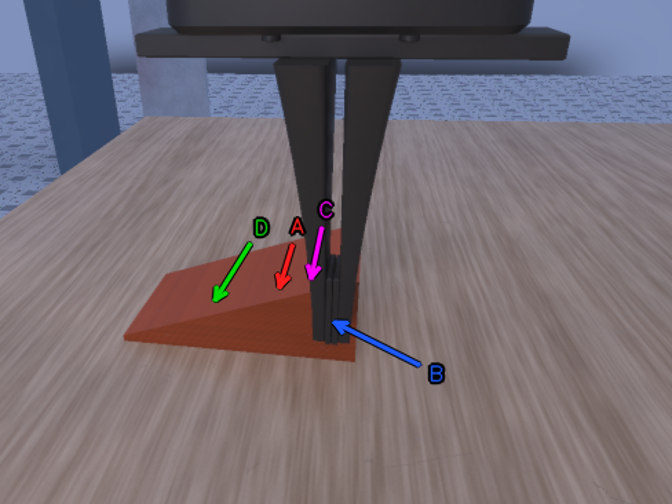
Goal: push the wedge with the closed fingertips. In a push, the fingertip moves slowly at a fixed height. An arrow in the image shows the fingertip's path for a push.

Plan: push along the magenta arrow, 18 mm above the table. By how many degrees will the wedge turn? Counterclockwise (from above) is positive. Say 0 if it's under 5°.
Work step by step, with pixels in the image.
The push goes from (321, 228) to (311, 277).
In the image, it goes mostly down.
The center of mass is at (278, 294). Projected to the push's height, it's at (278, 284).
The push's line passes right of the center of mass.
Pushing down, right of the center of mass, turns it clockwise.
Answer: -18
